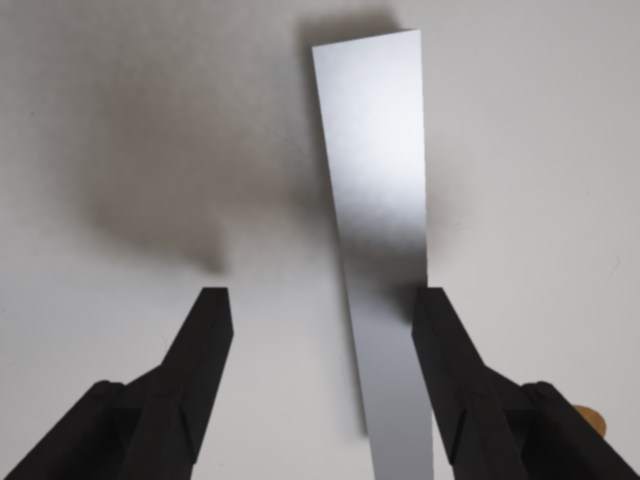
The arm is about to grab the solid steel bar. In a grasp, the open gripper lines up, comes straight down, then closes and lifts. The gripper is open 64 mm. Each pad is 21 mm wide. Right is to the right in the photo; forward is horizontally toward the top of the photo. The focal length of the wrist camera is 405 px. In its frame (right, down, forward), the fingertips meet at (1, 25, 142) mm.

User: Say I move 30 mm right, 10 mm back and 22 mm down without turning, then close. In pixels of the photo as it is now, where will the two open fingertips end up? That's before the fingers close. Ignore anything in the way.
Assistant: (316, 298) and (472, 298)

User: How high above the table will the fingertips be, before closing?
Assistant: 7 mm

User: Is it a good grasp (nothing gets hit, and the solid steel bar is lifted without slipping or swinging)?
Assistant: Yes.

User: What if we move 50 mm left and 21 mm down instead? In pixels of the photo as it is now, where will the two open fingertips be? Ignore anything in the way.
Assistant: (116, 278) and (277, 278)

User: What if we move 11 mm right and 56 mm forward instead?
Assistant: (248, 155) and (472, 155)

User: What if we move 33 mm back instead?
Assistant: (240, 380) and (404, 380)
